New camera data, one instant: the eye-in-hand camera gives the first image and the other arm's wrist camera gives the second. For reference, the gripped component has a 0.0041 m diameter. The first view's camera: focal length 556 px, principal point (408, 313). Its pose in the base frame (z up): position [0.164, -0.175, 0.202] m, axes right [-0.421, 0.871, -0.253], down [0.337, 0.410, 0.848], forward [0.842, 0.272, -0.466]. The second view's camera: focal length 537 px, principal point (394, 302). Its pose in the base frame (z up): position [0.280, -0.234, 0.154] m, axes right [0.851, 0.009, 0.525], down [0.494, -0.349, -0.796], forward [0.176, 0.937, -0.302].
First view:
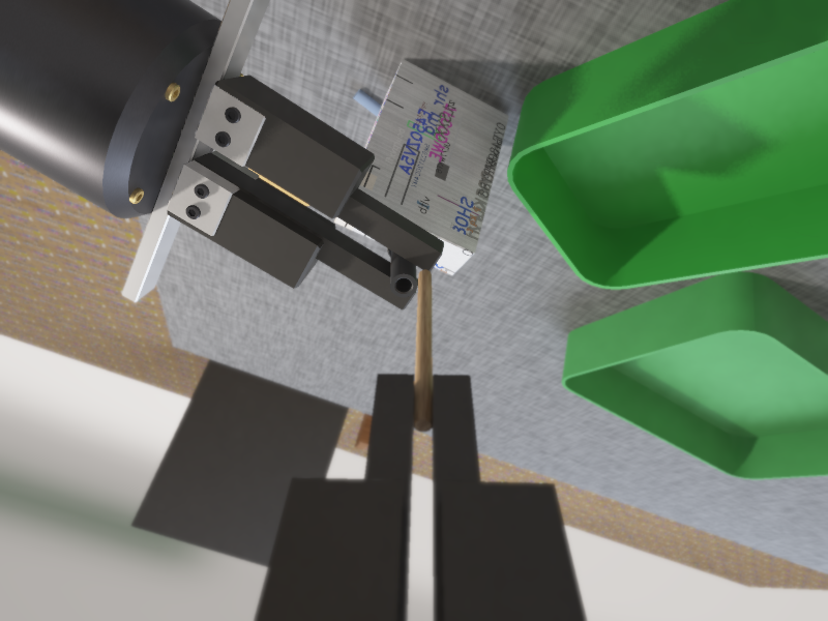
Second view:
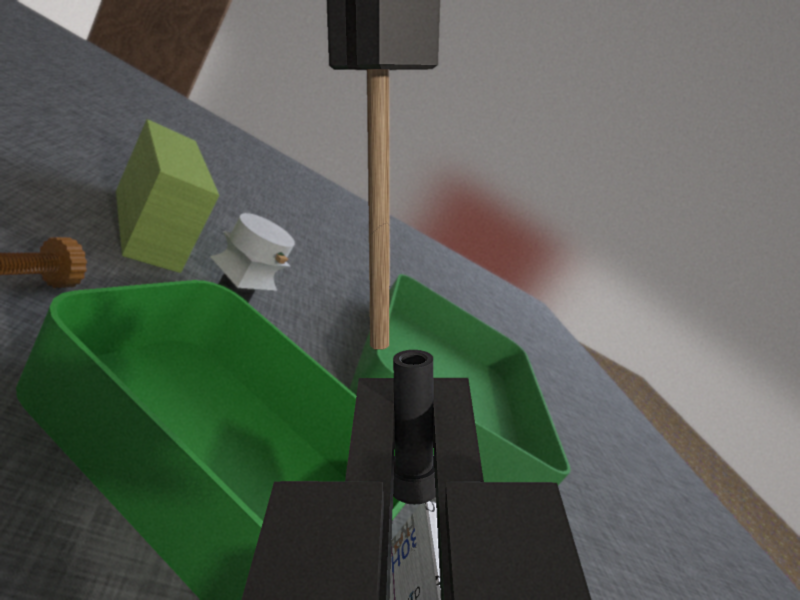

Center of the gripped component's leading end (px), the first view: (425, 275)
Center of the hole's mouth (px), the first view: (403, 285)
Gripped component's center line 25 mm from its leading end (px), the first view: (424, 318)
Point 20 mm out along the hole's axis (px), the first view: (404, 320)
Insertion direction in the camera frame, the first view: [-0.01, -0.53, 0.85]
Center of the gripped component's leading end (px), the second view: (379, 345)
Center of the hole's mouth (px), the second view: (413, 358)
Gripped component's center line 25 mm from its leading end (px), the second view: (378, 233)
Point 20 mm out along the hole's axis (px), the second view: (412, 267)
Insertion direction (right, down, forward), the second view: [0.02, 0.94, 0.35]
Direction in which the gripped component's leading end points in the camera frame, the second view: [-0.01, 0.92, 0.39]
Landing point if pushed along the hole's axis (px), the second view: (379, 351)
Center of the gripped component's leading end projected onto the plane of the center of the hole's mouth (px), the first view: (424, 273)
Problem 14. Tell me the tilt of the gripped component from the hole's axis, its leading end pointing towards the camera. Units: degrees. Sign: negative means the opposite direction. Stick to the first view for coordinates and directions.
0
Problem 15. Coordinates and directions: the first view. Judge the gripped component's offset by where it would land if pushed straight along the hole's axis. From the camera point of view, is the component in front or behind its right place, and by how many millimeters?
In front, 4.2 mm
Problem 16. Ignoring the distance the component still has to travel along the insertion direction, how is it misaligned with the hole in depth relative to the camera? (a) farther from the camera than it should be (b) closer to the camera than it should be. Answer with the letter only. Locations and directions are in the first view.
b
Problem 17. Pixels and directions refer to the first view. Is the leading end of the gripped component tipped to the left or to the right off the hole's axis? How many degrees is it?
Right, 3°
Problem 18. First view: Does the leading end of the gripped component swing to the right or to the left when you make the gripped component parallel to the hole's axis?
Left
